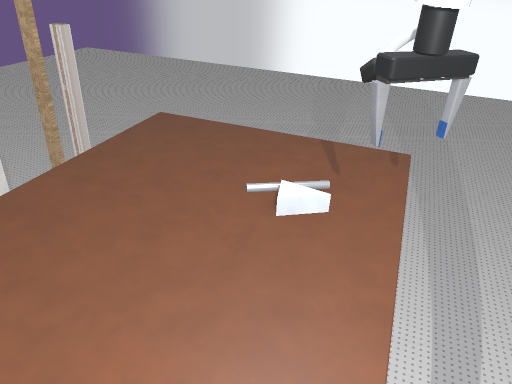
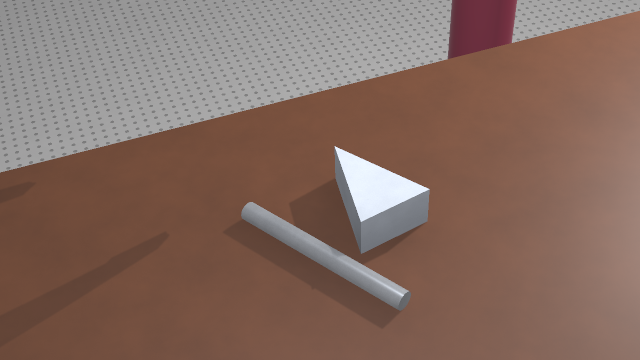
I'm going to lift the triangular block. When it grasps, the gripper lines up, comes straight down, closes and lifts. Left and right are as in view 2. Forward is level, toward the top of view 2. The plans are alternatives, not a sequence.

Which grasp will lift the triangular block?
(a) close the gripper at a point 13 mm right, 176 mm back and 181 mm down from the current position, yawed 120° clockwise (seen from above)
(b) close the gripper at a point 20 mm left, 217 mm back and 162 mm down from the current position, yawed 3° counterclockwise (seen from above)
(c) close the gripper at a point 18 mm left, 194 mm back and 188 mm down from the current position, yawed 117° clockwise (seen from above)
(c)
